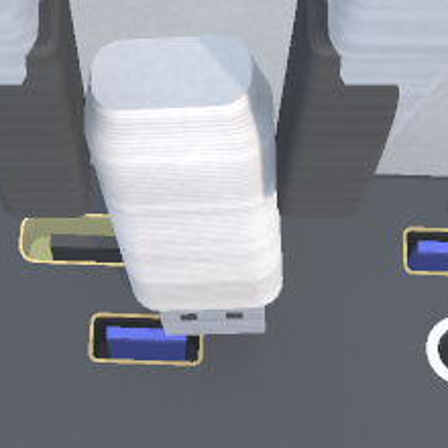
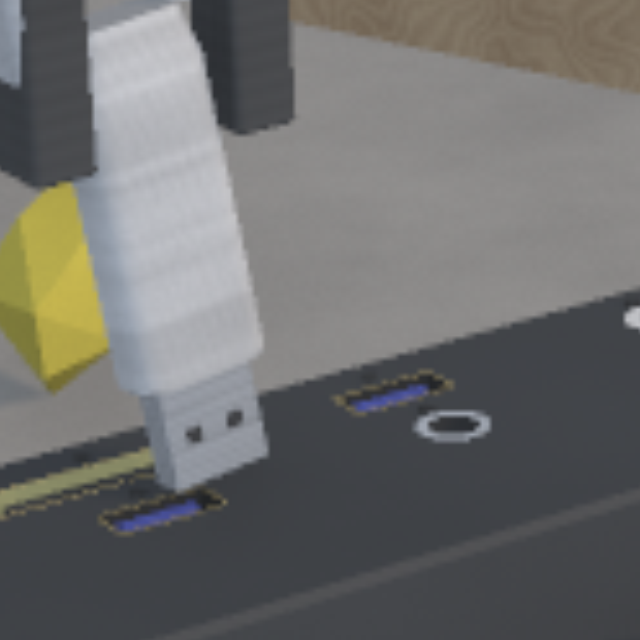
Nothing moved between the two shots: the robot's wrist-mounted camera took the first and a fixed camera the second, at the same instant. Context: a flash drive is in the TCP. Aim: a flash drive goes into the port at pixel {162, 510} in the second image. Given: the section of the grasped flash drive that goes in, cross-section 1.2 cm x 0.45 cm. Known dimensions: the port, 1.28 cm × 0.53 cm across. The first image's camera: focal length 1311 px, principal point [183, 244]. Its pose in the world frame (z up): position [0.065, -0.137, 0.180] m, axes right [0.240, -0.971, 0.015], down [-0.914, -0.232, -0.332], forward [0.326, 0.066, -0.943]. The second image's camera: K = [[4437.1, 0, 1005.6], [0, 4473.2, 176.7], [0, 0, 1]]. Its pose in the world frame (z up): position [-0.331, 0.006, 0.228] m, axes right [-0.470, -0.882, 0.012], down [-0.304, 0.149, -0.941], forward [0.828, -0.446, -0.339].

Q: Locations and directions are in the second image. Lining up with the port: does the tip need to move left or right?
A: Left
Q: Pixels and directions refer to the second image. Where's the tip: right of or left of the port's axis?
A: Right
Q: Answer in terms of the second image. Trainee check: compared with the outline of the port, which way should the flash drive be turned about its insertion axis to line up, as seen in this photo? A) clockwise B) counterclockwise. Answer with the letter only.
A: A
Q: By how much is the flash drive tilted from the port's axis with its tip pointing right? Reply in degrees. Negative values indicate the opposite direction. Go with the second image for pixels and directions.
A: 9
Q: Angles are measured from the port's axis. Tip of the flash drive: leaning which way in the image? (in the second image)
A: Right
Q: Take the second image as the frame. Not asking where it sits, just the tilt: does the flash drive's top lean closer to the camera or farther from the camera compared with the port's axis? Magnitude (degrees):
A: Farther, 2 degrees
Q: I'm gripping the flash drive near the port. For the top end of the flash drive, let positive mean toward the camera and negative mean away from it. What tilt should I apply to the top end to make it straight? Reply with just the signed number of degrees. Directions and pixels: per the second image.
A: 2
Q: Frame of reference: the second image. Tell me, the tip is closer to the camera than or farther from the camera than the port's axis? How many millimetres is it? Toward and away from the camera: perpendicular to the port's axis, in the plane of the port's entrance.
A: Farther, 6.2 mm
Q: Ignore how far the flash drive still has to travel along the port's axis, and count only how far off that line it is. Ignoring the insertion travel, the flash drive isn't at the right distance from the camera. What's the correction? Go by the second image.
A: Bring it closer to the camera.
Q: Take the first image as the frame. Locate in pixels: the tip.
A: [214, 317]
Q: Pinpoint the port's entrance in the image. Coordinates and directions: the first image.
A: [146, 339]
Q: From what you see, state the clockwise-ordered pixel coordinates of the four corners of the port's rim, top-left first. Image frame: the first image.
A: [94, 316], [199, 319], [198, 362], [91, 358]
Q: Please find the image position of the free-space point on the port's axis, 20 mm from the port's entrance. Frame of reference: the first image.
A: [144, 289]
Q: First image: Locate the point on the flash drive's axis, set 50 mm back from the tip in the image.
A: [174, 92]
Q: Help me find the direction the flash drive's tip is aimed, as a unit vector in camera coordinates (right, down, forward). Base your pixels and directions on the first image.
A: [0.09, 0.44, 0.90]
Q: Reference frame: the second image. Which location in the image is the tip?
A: [214, 470]
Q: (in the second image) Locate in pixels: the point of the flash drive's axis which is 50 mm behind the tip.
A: [121, 42]
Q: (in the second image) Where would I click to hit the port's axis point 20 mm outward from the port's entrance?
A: [152, 340]
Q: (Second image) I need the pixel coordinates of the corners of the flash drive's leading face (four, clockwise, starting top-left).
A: [157, 485], [248, 447], [270, 455], [179, 494]
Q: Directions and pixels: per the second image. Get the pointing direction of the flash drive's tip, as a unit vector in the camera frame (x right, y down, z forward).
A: [0.14, 0.94, 0.32]
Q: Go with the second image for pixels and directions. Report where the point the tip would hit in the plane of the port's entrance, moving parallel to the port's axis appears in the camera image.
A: [215, 484]
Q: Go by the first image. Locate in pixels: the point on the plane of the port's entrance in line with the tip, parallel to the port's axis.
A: [214, 321]
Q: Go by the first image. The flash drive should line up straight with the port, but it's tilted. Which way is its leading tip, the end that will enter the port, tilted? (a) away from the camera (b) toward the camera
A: b
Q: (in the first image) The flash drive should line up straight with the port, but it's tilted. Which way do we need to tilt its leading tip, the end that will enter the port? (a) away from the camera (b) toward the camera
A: a
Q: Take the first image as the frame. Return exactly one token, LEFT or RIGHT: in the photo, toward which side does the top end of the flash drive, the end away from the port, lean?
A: LEFT
